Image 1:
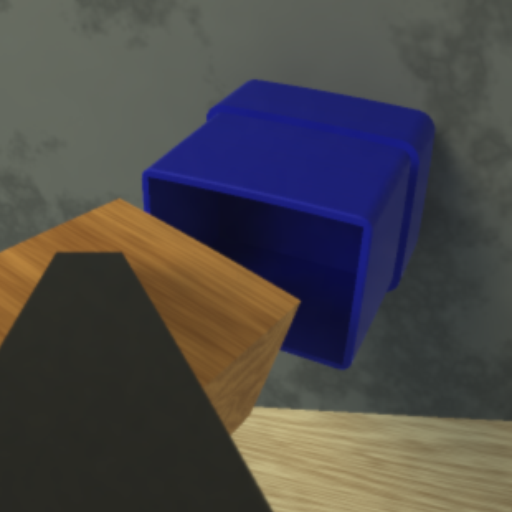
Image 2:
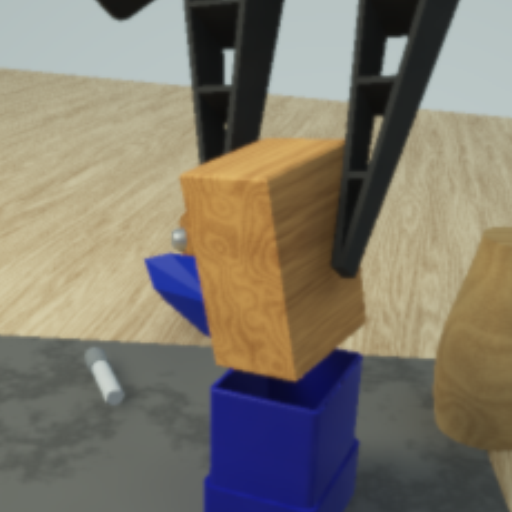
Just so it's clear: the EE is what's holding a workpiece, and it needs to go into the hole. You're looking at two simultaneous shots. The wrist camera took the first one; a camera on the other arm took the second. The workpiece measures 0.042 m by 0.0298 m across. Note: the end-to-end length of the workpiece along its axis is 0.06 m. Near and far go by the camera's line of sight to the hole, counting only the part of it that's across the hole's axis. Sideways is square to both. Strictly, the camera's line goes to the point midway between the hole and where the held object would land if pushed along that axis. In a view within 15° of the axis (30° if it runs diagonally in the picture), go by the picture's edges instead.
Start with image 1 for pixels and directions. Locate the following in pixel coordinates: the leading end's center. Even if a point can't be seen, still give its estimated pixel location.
(188, 306)
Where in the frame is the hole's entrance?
(248, 270)
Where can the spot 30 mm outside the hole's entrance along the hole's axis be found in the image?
(180, 354)
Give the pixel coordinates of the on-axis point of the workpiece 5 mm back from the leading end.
(174, 315)
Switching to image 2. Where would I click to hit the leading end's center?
(293, 345)
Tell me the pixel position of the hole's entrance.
(290, 369)
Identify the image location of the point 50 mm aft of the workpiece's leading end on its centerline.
(271, 190)
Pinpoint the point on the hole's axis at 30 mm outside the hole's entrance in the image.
(295, 285)
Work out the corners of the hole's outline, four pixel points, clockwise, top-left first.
(214, 387), (270, 335), (358, 354), (315, 410)
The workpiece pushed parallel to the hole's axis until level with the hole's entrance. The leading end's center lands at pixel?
(291, 380)
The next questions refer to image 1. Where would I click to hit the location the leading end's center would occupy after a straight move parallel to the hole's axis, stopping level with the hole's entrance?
(215, 274)
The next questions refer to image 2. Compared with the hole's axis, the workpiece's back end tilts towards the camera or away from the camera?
towards
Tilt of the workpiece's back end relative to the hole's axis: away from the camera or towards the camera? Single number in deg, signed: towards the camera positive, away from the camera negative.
1.6
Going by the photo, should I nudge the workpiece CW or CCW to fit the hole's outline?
Nudge it 12.8° CCW.
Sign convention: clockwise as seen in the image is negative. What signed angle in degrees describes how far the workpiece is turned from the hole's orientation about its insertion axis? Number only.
-12.8
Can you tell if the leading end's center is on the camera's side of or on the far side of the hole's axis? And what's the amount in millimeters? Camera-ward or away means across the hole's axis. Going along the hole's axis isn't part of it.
camera's side, 8.2 mm
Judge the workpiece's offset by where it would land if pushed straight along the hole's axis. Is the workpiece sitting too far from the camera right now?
No
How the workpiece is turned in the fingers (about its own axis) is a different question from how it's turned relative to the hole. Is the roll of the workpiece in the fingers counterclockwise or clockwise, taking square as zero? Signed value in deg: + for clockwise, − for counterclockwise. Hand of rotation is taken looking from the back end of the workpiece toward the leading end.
12.5
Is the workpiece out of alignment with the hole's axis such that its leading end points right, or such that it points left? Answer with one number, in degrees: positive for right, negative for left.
10.4
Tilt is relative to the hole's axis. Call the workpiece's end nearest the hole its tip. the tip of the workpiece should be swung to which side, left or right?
left
